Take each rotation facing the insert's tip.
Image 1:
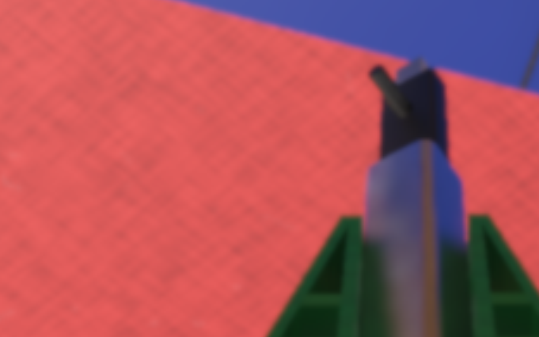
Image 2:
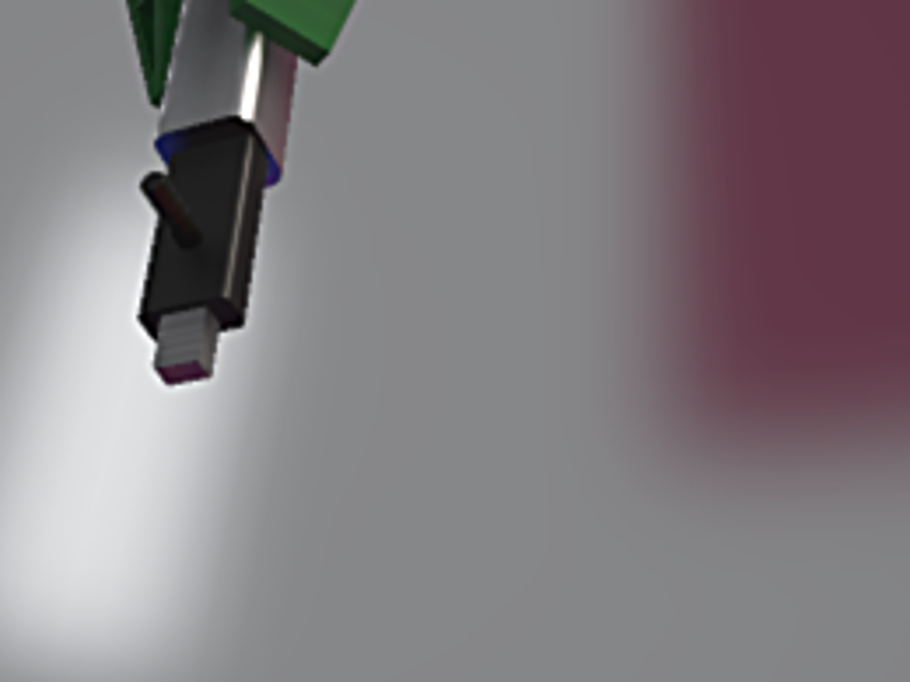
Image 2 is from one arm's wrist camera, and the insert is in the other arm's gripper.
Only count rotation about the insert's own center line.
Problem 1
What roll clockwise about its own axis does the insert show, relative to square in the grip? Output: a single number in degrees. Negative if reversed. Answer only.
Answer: +31
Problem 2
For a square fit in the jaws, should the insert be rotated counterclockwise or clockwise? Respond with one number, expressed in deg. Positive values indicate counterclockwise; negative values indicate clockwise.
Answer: +31
